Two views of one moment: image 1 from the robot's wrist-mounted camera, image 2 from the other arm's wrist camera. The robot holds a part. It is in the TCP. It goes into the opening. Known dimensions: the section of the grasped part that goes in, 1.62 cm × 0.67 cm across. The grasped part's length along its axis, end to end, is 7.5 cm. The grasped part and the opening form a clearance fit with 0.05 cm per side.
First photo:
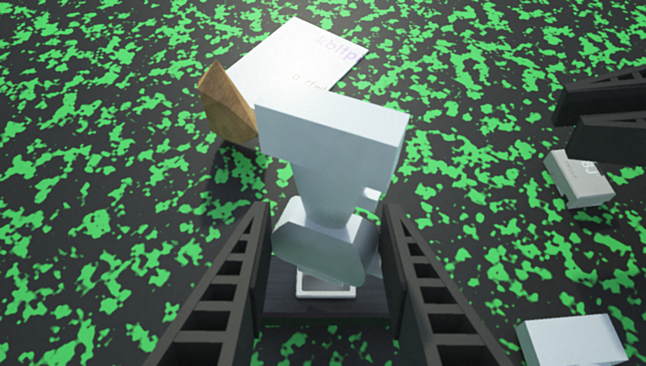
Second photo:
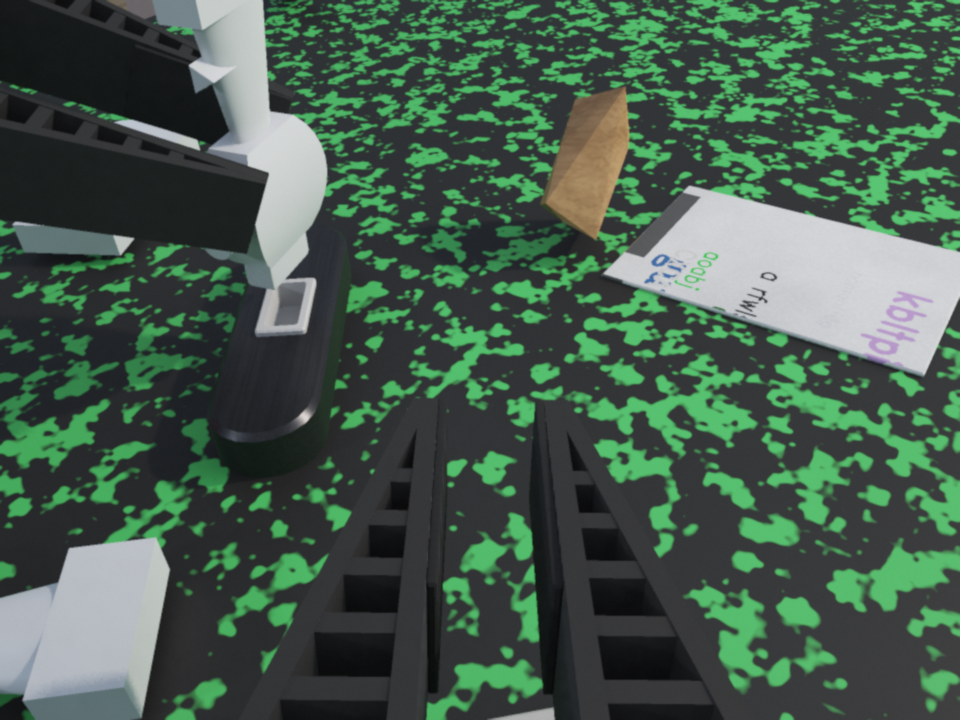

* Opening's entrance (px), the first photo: (326, 280)
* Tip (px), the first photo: (322, 270)
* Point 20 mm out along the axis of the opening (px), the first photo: (326, 257)
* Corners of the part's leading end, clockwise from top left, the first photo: (305, 254), (347, 270), (341, 287), (298, 270)
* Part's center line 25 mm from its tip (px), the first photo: (324, 234)
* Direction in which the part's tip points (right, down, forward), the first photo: [-0.02, 0.59, 0.81]
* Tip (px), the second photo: (279, 268)
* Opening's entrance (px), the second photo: (285, 303)
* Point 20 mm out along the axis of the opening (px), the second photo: (268, 228)
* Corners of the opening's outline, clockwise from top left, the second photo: (274, 283), (307, 281), (297, 324), (263, 326)
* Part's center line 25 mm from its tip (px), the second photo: (259, 169)
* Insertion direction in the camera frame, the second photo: [0.05, 0.78, 0.63]
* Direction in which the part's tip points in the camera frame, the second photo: [0.02, 0.76, 0.65]
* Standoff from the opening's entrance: 9 mm
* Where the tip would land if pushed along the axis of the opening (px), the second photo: (287, 300)
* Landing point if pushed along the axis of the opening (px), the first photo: (323, 280)
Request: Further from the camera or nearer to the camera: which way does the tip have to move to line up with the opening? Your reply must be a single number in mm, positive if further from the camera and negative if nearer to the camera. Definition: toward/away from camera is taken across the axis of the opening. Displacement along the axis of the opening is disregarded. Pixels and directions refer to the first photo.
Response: 0
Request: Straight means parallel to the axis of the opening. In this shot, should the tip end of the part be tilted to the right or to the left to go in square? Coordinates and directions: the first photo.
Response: It should be tilted to the right.
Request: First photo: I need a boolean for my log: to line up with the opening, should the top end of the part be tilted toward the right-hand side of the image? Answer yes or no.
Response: no
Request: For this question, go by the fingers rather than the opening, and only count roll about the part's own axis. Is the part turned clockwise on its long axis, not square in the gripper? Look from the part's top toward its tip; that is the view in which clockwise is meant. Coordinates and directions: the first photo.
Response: Yes
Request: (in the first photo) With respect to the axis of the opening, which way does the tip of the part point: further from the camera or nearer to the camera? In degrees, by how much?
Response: Nearer, 1.8°
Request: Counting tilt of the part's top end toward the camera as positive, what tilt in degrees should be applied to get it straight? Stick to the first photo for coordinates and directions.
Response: 1.8°
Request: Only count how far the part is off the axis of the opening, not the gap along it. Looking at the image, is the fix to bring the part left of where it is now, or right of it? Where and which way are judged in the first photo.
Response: The fix is to bring it right.
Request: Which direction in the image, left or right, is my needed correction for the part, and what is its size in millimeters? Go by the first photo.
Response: Right, 1 mm
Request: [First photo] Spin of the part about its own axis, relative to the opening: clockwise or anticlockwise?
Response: Clockwise
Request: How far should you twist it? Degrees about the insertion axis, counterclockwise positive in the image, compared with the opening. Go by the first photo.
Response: +21.2
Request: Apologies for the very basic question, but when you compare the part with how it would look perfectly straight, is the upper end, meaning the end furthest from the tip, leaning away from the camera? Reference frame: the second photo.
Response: No
